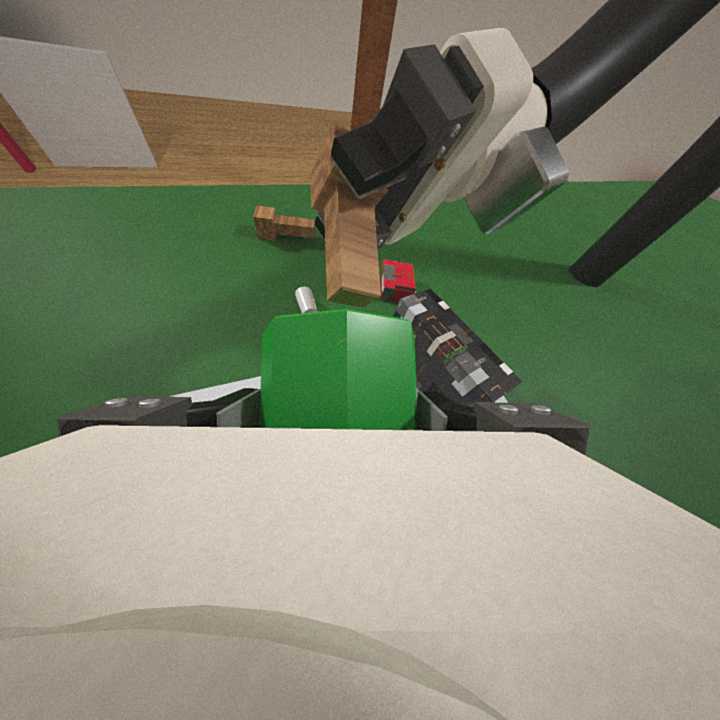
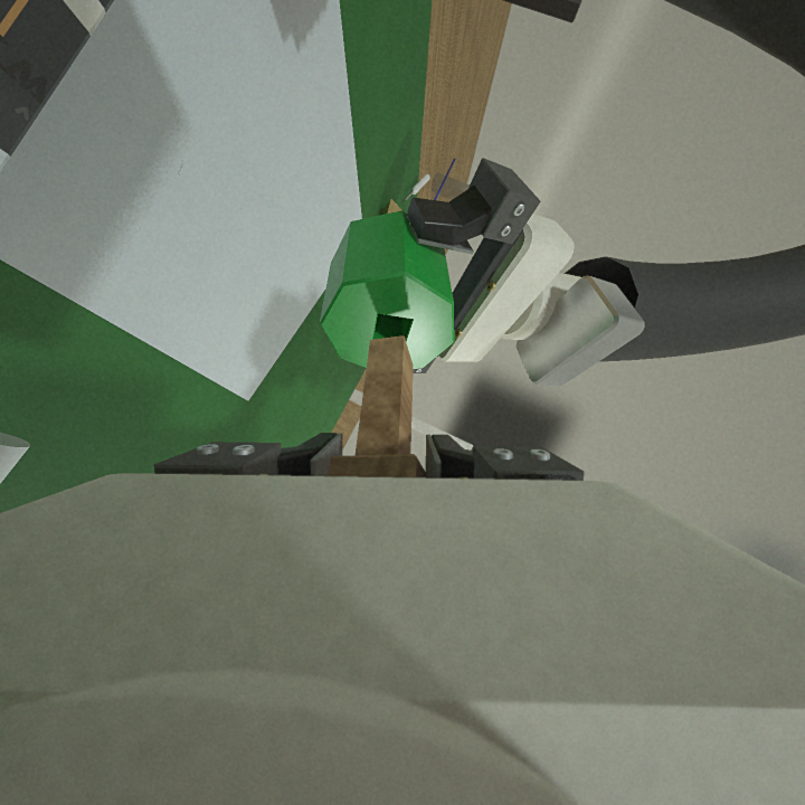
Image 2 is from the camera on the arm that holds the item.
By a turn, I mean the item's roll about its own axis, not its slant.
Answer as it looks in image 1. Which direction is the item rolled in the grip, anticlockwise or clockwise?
clockwise
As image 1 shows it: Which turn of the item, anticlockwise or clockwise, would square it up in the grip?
anticlockwise
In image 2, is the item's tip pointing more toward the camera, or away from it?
away
